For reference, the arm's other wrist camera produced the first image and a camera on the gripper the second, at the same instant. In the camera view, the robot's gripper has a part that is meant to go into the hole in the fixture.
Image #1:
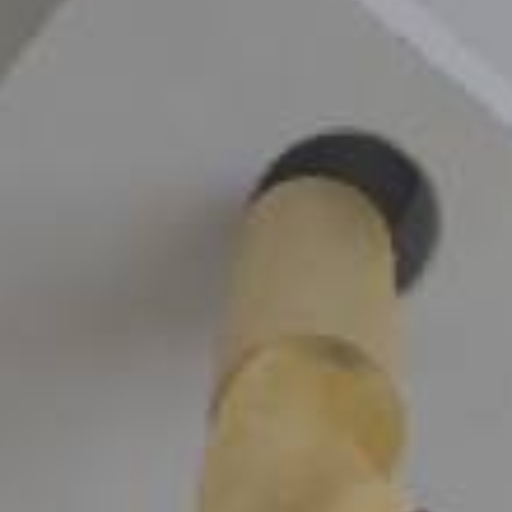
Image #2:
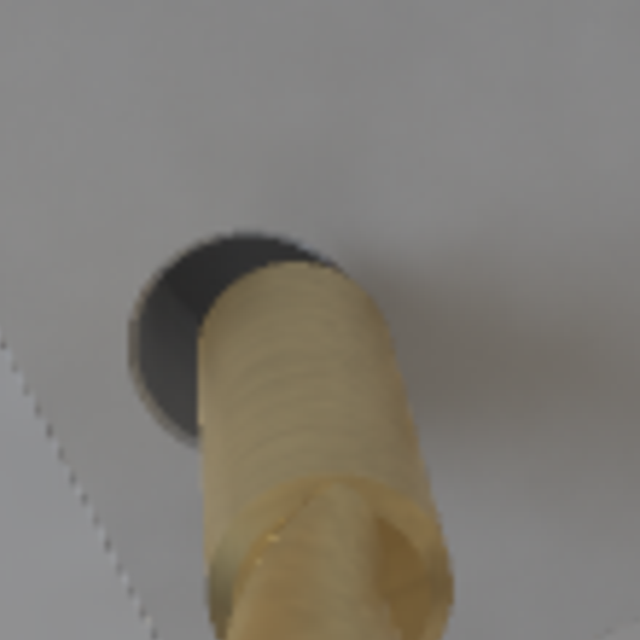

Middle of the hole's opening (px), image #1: (343, 225)
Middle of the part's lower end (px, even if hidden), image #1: (313, 249)
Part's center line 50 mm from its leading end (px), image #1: (303, 488)
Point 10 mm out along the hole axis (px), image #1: (346, 252)
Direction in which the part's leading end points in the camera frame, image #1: [0.02, -0.32, 0.95]
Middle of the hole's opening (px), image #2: (249, 347)
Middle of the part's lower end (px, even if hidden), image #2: (293, 351)
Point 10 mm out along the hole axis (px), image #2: (246, 404)
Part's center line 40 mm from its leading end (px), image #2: (330, 591)
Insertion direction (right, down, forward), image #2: [0.01, -0.24, 0.97]
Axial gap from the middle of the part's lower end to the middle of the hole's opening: 1.8 mm
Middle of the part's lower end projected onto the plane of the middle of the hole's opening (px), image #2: (293, 341)
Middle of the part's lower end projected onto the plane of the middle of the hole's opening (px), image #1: (312, 245)

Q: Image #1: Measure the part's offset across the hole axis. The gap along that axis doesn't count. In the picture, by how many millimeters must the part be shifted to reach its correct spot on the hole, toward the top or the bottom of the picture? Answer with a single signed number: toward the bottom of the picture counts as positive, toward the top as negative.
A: -1.6 mm

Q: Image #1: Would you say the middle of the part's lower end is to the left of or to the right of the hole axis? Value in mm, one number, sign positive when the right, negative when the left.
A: -2.3

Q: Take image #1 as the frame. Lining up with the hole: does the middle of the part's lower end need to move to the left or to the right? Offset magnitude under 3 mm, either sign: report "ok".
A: ok

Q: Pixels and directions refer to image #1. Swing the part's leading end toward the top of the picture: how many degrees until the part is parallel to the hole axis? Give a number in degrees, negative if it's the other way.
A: -4

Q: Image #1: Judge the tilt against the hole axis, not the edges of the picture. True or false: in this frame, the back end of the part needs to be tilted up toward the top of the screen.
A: True

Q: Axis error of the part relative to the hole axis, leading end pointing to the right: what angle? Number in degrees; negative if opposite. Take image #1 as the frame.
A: 1

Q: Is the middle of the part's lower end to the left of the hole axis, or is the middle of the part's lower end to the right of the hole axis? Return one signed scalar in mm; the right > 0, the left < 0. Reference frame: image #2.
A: 2.8

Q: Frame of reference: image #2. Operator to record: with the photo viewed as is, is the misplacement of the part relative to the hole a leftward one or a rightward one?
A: Rightward
